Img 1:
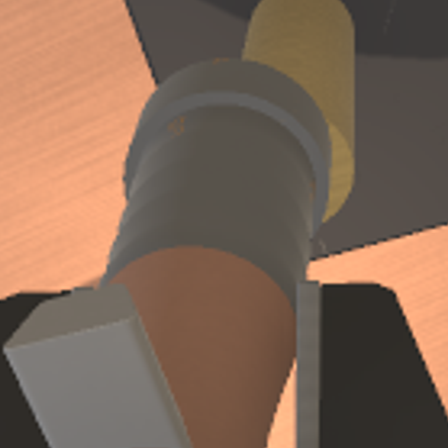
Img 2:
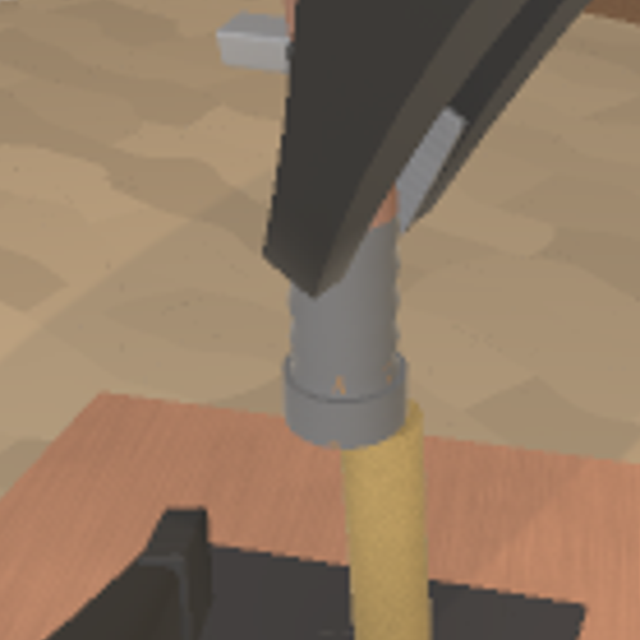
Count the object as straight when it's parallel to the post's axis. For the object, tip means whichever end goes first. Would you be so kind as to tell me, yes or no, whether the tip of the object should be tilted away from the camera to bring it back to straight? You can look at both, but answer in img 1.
Yes
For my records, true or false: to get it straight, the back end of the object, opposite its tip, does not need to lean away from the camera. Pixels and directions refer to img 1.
True
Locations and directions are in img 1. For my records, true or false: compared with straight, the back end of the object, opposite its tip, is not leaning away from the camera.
False
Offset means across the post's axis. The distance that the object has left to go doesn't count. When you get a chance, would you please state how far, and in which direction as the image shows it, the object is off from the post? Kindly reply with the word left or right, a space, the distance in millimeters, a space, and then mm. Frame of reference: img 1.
left 5.2 mm
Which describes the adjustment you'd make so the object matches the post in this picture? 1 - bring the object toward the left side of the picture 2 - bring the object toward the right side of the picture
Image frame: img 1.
2
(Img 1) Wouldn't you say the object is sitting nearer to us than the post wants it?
Yes
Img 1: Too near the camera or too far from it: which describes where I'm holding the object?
Too near the camera.
